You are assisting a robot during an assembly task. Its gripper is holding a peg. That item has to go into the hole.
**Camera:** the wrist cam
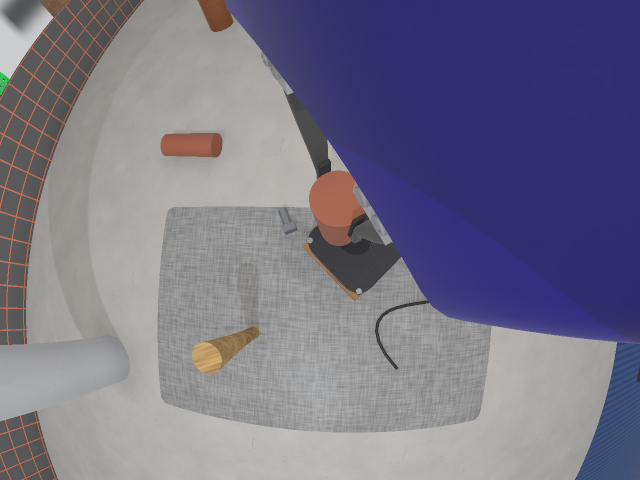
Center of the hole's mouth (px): (356, 236)
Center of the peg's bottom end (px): (339, 227)
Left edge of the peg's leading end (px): (320, 227)
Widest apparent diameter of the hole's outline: 37 px
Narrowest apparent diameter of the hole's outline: 36 px
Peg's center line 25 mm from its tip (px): (339, 220)
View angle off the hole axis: 12°
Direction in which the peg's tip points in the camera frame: [0.07, 0.14, 0.99]
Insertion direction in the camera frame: [0.04, 0.17, 0.98]

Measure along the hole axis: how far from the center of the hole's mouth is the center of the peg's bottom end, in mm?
Hard to tell from nearly end-on: about 0 to 16 mm. A look from the side would settle it.
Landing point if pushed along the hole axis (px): (338, 229)

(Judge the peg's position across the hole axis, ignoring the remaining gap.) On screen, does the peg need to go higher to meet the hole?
No

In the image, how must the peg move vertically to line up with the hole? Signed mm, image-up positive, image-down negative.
-5.7 mm

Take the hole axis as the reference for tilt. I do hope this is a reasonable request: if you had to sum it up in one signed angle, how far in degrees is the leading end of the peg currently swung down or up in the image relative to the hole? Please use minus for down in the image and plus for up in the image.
+2°

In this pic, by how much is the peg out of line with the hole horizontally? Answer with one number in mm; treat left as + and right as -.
+14.9 mm

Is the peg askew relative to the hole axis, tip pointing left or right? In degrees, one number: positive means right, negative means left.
2
